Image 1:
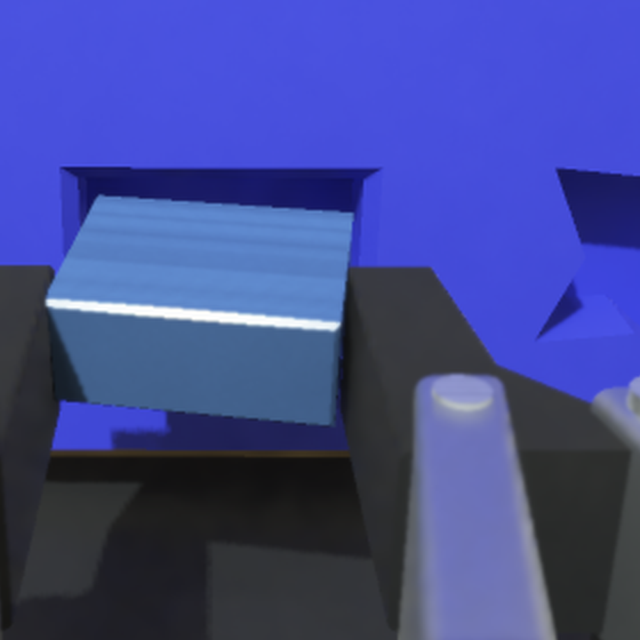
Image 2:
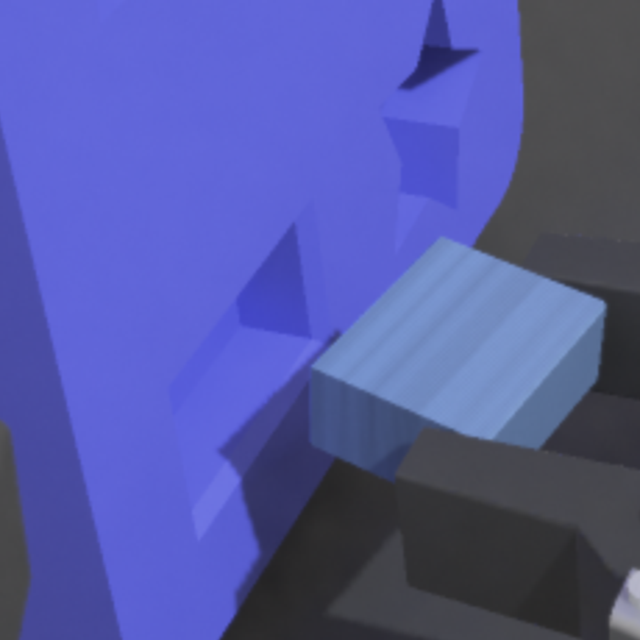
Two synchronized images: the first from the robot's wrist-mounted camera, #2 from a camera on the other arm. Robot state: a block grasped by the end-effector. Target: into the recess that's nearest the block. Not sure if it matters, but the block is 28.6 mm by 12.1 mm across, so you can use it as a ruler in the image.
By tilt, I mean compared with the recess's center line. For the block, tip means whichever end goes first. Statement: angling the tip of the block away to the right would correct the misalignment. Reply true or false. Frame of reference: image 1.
false
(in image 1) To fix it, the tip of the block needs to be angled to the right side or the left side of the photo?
It needs to be angled to the left side.
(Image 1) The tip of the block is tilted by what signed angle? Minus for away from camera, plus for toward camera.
+6.9°
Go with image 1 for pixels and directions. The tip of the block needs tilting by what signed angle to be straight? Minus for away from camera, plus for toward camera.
-6.9°
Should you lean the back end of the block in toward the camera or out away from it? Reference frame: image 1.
toward
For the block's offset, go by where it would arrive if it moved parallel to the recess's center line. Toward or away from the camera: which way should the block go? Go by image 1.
Away from the camera
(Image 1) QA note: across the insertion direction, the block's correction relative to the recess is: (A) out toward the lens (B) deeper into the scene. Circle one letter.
B
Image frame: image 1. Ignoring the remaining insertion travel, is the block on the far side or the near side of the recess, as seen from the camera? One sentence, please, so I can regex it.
It is on the near side.
